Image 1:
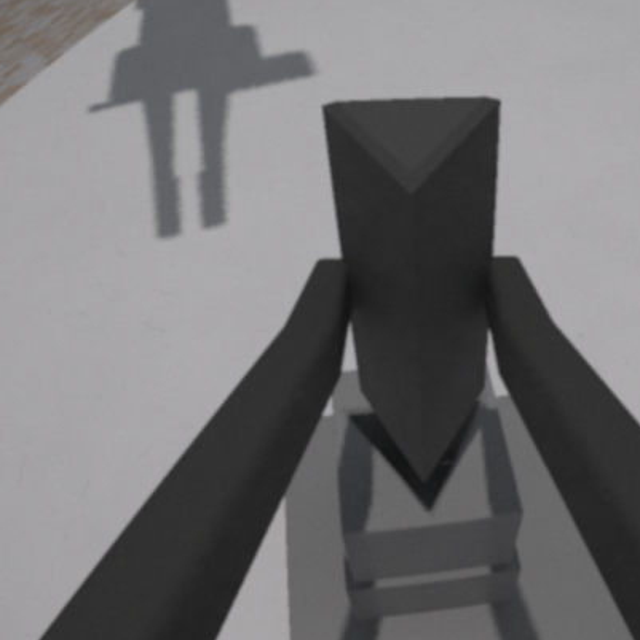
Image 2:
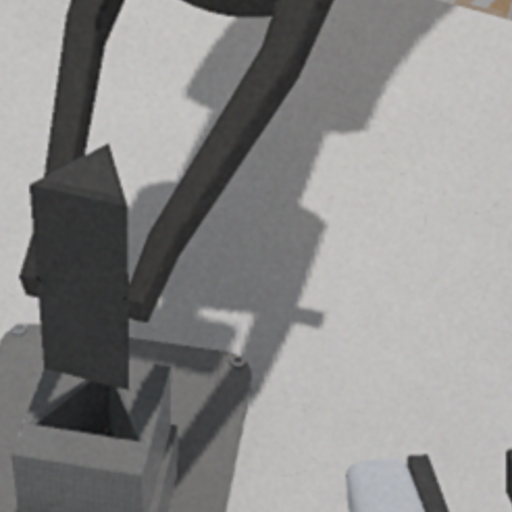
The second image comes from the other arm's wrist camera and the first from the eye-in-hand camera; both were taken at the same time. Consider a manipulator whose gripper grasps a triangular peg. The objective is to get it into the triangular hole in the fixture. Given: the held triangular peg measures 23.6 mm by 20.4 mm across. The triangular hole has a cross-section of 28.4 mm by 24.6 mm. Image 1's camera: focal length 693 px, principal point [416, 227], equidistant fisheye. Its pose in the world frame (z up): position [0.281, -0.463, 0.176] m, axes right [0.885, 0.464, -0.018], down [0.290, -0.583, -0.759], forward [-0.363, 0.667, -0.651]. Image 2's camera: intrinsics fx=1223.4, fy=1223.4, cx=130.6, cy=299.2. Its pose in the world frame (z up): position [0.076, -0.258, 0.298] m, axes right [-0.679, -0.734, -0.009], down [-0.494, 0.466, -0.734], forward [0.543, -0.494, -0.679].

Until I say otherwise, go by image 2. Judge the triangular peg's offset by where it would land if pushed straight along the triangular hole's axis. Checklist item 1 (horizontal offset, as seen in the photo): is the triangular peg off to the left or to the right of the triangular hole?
Right

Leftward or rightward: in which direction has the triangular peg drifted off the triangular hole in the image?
Rightward

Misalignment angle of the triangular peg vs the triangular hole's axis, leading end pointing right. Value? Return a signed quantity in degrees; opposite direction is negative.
0

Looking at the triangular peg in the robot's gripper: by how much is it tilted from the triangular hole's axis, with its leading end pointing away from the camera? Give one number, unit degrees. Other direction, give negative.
1

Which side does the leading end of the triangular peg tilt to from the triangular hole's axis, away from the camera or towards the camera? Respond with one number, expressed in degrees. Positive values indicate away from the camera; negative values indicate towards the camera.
1

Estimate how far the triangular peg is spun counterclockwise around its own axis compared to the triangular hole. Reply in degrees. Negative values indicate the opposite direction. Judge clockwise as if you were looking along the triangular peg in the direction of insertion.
-7

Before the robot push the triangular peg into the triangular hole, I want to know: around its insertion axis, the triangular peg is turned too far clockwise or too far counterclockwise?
Too far clockwise

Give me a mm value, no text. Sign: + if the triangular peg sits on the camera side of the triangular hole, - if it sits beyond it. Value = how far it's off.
-4.3

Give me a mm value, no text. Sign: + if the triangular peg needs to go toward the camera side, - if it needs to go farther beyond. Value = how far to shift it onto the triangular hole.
4.3
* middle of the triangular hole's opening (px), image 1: [419, 438]
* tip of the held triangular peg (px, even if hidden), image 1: [423, 422]
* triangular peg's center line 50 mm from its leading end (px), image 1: [414, 207]
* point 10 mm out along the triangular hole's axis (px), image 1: [419, 410]
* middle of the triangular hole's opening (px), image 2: [94, 408]
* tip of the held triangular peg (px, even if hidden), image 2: [95, 364]
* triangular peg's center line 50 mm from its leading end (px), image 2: [90, 218]
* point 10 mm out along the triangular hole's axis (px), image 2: [92, 382]
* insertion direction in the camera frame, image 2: [0.01, 0.73, 0.68]
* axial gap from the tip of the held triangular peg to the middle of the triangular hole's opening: 12.3 mm
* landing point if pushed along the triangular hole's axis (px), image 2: [96, 396]
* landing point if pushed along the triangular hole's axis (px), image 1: [423, 456]
